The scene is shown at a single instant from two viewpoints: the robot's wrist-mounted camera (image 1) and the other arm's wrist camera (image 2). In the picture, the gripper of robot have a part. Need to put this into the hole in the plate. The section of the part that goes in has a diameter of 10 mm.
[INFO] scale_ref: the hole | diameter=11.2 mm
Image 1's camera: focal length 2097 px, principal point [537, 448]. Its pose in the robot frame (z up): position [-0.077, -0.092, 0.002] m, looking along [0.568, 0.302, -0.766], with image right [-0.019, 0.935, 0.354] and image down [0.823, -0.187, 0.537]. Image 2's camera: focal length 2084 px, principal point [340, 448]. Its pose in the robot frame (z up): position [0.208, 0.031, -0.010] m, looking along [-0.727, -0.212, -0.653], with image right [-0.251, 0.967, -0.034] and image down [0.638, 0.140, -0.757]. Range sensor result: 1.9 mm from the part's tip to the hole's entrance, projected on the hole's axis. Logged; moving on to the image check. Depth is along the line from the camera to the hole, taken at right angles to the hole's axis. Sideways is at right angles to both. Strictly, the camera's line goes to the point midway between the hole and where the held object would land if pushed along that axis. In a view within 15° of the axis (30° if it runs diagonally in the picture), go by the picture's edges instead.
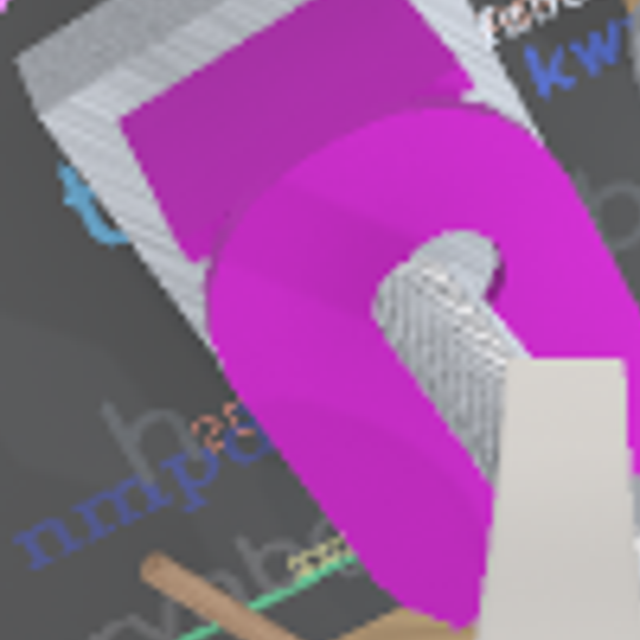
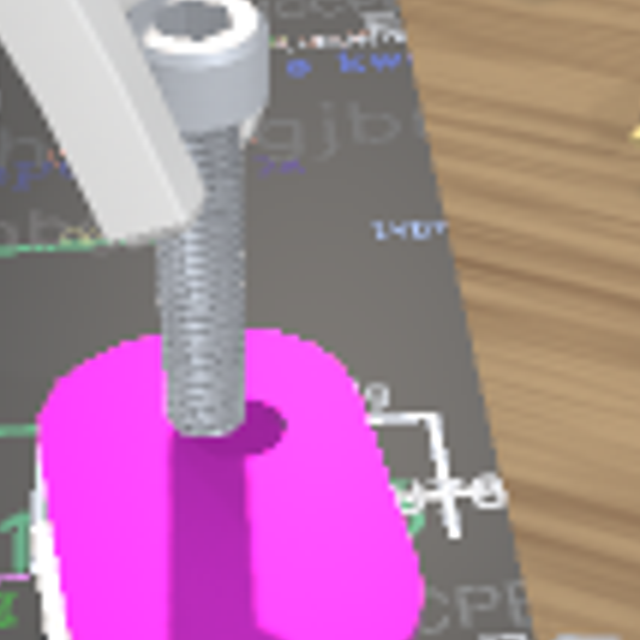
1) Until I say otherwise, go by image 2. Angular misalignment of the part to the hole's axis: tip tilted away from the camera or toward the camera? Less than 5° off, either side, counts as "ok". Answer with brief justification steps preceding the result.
If it were straight, the part would be seen about 51° from end-on
It's seen about 49° from end-on
Its tail end leans 51 - 49 = 2° toward the camera, so its tip points away from the camera
So: ok

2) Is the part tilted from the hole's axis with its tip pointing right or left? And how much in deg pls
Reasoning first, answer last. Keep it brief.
Tip at [205, 412]
50 mm back along its center line: [193, 46]
If it were straight, that would be at [169, 42]
The difference has a component of 23.7 px right
At about 9.66 px/mm, that's 23.7 / 9.66 = 2.5 mm
Its tail end leans asin(2.5 / 50) = 3° that way, so its tip points left
So: left, 3°

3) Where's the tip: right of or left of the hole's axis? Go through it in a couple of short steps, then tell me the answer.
Tip at [205, 412], hole at [240, 428]
Gap along the axis ≈ 1.9 mm
Pushed straight in, it lands at [206, 424]
Its miss has a component of 32.8 px left
Scale that way ≈ 8.35 px/mm
Offset = 32.8 / 8.35 = 3.9 mm
So: left

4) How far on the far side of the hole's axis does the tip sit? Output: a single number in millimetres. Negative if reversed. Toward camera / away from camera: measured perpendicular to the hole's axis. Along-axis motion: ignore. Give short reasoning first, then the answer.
Image 2: tip at [205, 412], hole at [240, 428]
Image 1: tip at [419, 298], hole at [452, 281]
Let g be the gap along the axis, d the offset away from image 2's camera, and s the offset to the right in image 2
s ≈ -3.9 mm
In image 2 it looks 2.2 mm out along the axis: 0.77 g + 0.64 d + 0.01 s = 2.2
In image 1 it looks -0.4 mm out along the axis: 0.57 g - 0.81 d + 0.12 s = -0.4
Solving: g = 1.9 mm, d = 1.2 mm
So: 1.2
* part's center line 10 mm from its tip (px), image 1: [457, 348]
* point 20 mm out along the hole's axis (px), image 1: [522, 384]
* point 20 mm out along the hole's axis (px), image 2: [228, 293]
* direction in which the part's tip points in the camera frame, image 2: [-0.02, 0.75, 0.66]
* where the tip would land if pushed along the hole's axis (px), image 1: [413, 289]
